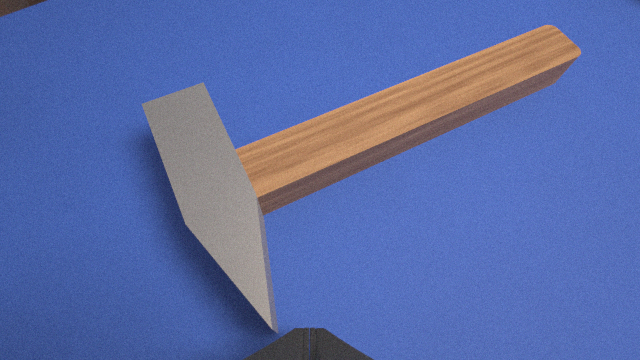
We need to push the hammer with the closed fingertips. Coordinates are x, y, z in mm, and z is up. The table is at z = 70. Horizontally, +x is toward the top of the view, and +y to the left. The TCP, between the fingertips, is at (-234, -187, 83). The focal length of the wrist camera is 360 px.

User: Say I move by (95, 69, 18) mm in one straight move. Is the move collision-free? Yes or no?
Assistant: No

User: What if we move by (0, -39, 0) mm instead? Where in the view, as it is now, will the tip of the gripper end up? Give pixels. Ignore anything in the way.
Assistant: (427, 337)
